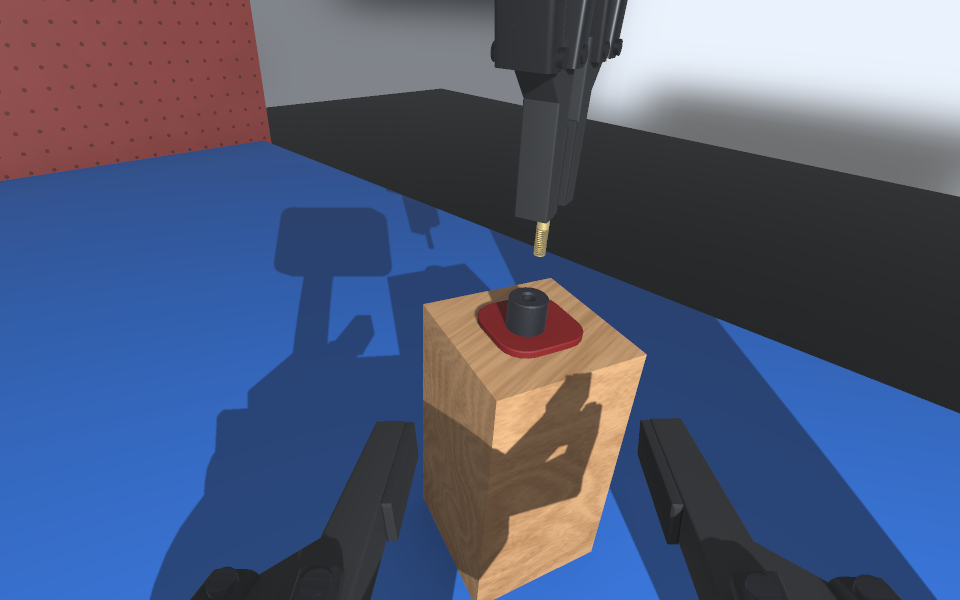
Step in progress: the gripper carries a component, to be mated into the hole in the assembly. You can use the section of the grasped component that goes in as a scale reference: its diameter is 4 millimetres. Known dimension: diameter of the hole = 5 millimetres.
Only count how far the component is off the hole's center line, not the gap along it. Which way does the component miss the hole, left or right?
right

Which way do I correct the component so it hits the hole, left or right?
left
